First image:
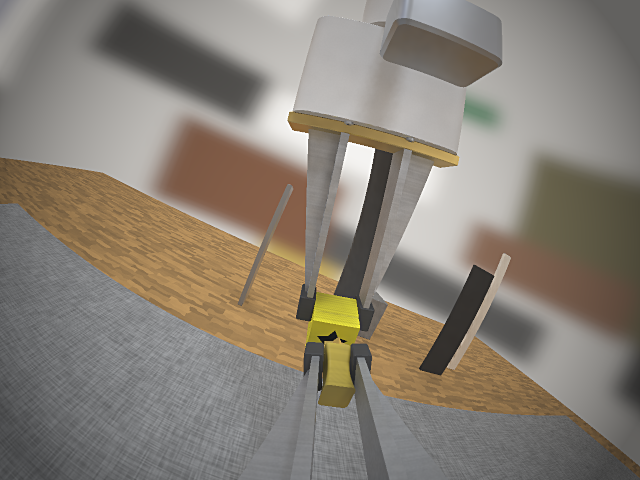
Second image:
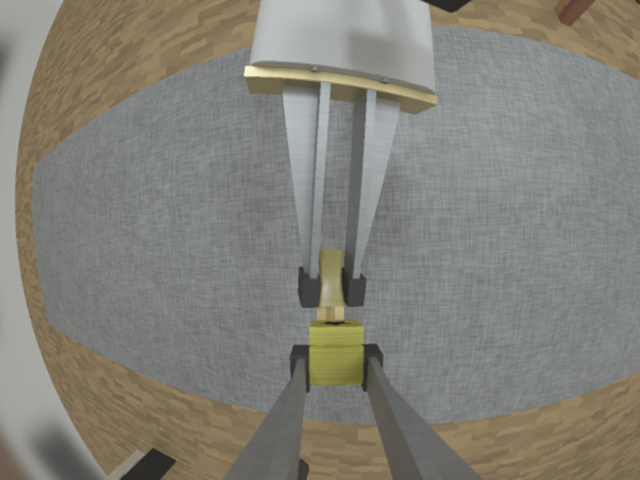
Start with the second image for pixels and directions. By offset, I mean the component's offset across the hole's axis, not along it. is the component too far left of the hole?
yes
